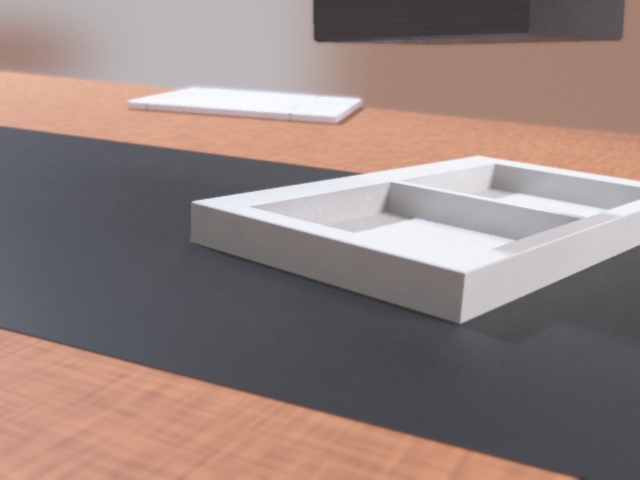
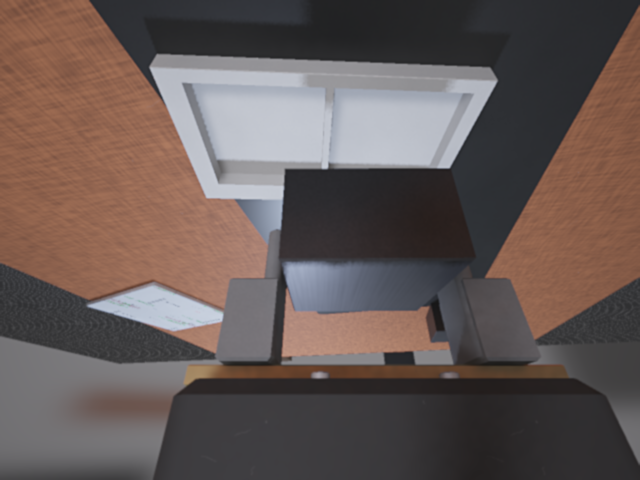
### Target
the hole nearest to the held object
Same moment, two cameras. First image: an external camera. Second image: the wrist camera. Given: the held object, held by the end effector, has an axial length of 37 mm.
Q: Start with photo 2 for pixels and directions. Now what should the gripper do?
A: Tilt the held object's tail end 4.2° towards the camera, pivoting on its leading end. Roll it 2.2° clockwise, as seen from its tail end. Shift the held object 18.4 mm right and 5.1 mm away from the camera. Then guide it straight in.

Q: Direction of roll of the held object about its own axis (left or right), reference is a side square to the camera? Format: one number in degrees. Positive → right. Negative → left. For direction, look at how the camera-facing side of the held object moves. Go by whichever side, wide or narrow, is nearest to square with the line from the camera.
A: 9.1

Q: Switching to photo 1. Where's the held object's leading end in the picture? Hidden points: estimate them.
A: (471, 41)

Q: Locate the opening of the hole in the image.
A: (418, 212)

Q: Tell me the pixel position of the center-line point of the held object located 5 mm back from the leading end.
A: (471, 22)

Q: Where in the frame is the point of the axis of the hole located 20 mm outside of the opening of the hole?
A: (424, 135)

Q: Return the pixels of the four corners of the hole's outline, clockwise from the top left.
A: (247, 206), (390, 181), (582, 218), (459, 259)

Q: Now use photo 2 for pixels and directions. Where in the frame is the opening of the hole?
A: (388, 147)

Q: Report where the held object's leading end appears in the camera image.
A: (358, 212)

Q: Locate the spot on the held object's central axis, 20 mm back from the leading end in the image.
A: (361, 253)

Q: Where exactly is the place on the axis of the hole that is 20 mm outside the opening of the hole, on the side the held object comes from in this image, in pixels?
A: (393, 175)

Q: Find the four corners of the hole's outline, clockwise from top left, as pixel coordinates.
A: (334, 88), (474, 93), (426, 189), (326, 187)

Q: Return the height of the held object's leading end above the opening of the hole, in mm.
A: 43.6

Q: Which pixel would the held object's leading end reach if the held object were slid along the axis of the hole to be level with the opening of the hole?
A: (352, 147)

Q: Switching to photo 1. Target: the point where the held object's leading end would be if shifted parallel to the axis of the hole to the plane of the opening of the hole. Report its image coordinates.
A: (455, 203)

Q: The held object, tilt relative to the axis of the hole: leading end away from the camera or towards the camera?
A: towards

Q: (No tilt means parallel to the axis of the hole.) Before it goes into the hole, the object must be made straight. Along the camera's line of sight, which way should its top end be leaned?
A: Toward the camera

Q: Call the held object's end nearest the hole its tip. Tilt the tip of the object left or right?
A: Left

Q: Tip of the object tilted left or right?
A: Right
